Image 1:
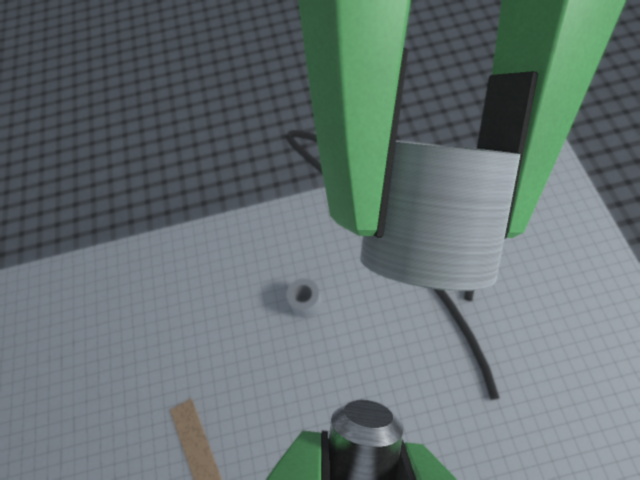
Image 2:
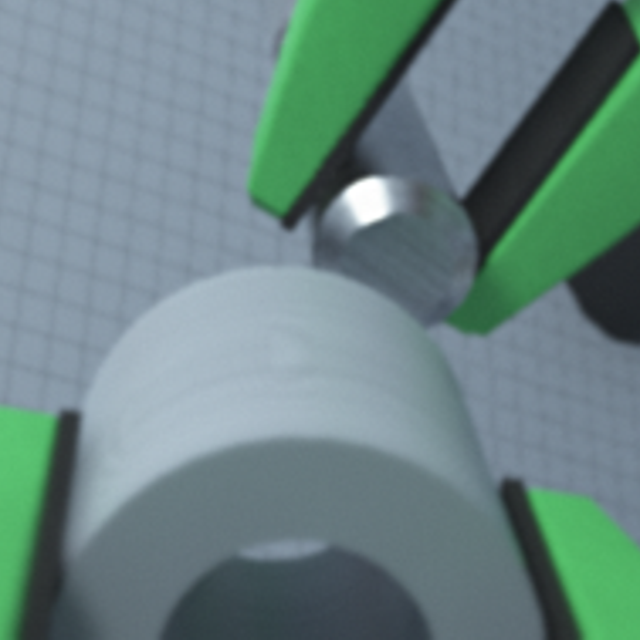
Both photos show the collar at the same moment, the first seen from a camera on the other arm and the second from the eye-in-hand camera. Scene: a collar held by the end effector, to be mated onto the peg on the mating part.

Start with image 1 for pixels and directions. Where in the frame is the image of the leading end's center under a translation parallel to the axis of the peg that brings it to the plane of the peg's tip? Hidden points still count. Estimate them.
(405, 397)
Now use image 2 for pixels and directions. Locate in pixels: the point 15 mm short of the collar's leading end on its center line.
(288, 600)
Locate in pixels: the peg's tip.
(396, 267)
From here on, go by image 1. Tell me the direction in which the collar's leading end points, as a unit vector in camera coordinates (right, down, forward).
[-0.10, 0.97, 0.23]
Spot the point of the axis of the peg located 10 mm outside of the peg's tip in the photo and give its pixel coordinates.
(375, 359)
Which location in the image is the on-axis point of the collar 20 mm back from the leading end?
(444, 152)
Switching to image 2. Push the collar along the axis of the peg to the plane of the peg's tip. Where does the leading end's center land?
(263, 288)
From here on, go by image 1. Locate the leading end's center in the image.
(426, 268)
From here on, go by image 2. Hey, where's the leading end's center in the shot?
(275, 454)
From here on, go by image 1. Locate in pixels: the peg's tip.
(368, 413)
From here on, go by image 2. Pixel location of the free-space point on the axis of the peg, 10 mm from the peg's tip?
(413, 323)
